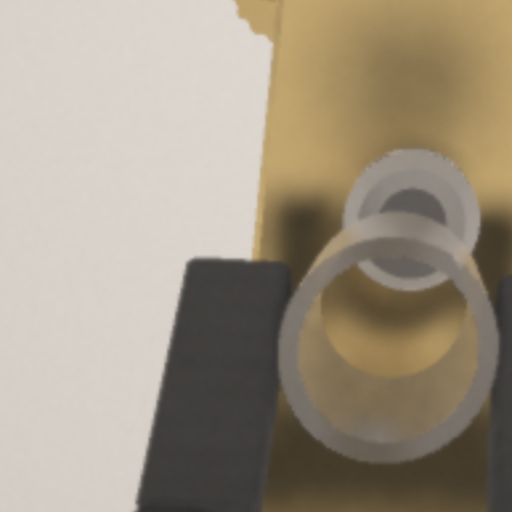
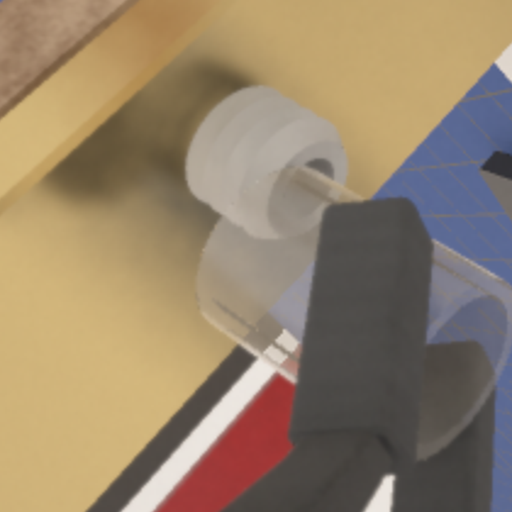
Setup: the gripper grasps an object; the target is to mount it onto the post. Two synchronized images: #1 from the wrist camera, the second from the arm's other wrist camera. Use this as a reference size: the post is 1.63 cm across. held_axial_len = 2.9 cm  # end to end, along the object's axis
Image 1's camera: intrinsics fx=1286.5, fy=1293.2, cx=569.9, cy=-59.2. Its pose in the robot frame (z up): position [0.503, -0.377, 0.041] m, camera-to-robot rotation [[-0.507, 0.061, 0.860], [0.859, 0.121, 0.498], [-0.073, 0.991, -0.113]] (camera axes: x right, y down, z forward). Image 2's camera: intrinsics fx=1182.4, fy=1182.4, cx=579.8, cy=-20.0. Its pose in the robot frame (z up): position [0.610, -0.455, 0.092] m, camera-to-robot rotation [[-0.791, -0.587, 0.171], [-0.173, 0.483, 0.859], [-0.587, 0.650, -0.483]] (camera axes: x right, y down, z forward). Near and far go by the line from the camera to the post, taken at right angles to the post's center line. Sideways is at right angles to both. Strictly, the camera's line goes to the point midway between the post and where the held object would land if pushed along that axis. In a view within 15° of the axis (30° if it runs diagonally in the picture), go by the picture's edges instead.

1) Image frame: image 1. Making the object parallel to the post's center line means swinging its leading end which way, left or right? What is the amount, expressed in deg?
0.0 degrees

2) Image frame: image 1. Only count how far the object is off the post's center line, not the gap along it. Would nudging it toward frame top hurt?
No

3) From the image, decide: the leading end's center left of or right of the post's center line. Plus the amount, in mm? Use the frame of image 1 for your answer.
left, 1.9 mm

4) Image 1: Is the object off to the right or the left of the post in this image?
The left

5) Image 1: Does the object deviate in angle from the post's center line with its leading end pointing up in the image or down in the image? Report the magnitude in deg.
down, 1.2 degrees

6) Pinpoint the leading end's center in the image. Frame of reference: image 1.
(394, 301)

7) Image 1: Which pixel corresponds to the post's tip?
(411, 223)

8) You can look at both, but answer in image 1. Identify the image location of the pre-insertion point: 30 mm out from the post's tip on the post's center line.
(411, 258)

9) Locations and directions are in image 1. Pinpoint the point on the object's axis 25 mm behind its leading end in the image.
(390, 340)

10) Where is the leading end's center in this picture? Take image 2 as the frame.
(267, 246)

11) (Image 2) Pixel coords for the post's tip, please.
(308, 188)

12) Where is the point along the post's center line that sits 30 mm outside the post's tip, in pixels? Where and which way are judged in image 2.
(496, 308)

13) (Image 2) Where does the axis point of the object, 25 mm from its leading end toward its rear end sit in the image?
(426, 350)

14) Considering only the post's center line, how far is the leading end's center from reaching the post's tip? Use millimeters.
2.4 mm

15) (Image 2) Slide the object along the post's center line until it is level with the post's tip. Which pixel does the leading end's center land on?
(253, 237)

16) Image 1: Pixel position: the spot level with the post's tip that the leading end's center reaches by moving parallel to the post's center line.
(394, 298)
